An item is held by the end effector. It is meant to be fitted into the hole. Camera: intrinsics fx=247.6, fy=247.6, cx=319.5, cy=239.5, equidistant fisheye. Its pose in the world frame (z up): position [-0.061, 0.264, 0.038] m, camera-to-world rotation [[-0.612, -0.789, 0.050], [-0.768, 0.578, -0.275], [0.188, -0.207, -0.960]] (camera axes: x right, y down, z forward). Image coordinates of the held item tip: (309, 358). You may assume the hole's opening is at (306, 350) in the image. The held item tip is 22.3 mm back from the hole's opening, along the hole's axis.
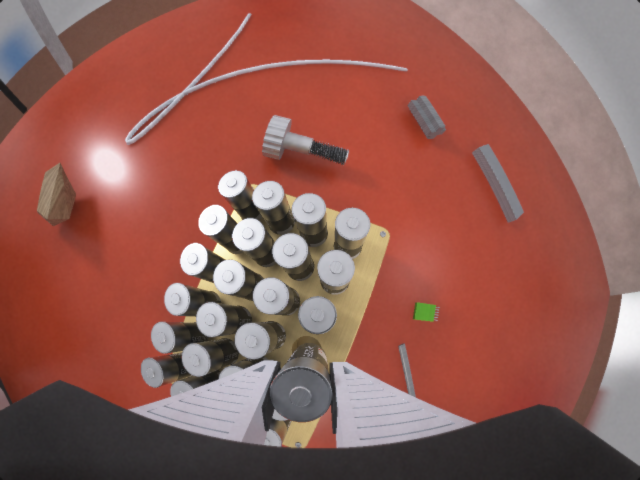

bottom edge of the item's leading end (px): (309, 374)
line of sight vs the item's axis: 10 degrees
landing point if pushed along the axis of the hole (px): (312, 352)

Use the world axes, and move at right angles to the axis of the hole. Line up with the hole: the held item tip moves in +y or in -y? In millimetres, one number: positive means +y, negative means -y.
+1.9

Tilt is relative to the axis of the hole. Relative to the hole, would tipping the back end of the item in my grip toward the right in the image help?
No

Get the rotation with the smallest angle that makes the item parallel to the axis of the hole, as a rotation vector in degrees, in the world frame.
[-2, 2, 0]

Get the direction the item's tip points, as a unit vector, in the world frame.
[-0.19, -0.09, -0.98]

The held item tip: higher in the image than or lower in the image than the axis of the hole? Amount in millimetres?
lower, 1.5 mm

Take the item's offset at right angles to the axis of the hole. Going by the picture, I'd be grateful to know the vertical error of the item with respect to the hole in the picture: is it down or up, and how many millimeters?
Down, 1.5 mm
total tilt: 3 degrees
